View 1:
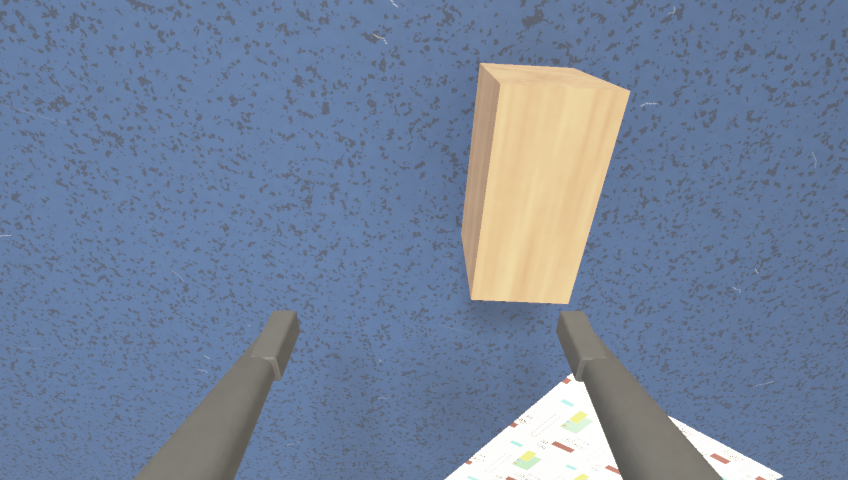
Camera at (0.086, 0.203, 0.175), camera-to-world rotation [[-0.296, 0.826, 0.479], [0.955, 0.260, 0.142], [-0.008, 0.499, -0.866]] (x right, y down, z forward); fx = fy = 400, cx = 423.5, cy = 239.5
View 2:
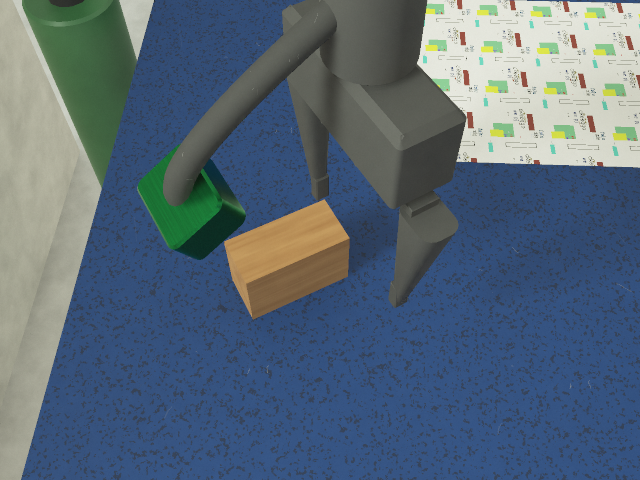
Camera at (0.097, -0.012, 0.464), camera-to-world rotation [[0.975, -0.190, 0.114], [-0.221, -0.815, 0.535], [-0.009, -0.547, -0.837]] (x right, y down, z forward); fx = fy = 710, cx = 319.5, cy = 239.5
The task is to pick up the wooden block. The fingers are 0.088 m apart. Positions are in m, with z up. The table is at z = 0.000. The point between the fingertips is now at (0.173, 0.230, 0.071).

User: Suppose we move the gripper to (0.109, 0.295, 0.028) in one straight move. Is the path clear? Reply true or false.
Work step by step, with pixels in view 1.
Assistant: Path of the gripper's tip: (427, 321) to (640, 161)
Height above the table: 0.071 m to 0.028 m
After 0.078 m, a finger hits the wooden block at (482, 222).
Answer: false

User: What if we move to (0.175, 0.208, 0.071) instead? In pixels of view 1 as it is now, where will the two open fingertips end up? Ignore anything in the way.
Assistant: (232, 308) and (495, 309)

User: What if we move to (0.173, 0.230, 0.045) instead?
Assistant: (316, 277) and (539, 277)

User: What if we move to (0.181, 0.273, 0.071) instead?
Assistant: (413, 363) and (655, 363)

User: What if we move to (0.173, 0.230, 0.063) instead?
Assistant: (305, 305) and (550, 305)
